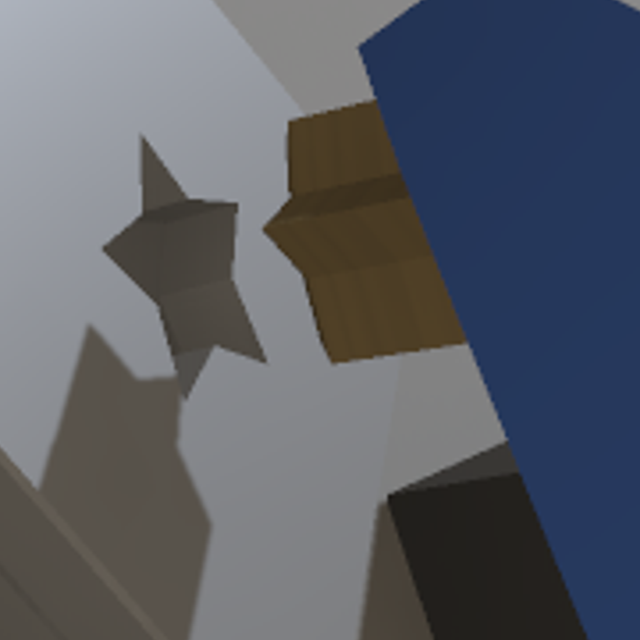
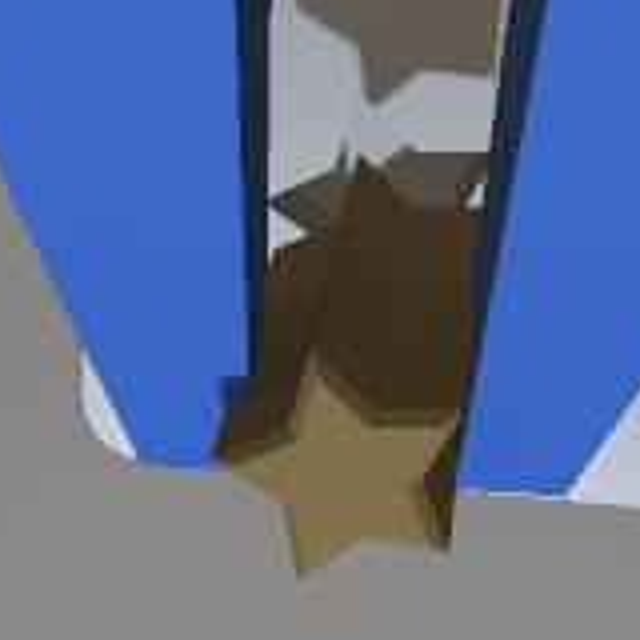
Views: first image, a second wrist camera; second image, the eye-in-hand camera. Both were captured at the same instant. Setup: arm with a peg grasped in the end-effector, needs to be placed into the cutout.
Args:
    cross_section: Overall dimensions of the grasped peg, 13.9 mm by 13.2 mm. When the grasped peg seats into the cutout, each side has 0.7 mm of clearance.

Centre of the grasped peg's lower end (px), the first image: (319, 245)
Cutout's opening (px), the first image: (187, 267)
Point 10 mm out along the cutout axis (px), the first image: (322, 231)
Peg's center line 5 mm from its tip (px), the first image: (395, 230)
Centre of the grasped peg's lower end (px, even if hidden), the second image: (387, 256)
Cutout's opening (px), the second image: (387, 213)
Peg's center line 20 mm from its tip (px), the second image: (361, 392)
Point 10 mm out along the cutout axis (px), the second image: (384, 274)
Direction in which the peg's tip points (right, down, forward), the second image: [0.08, -0.57, 0.82]
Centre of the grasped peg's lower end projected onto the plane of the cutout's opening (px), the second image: (390, 196)
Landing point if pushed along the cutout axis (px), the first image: (182, 281)

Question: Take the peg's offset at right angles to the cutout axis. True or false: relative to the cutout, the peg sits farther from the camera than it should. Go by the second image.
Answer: False

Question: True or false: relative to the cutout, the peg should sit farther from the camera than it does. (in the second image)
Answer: True

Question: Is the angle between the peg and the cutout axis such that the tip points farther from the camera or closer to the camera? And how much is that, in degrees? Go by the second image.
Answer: 1 degree farther

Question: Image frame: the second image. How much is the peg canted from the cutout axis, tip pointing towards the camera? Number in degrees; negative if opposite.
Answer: -1

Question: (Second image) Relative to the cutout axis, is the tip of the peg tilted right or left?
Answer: Right

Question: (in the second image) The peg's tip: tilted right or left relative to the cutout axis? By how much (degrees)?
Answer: 3 degrees right
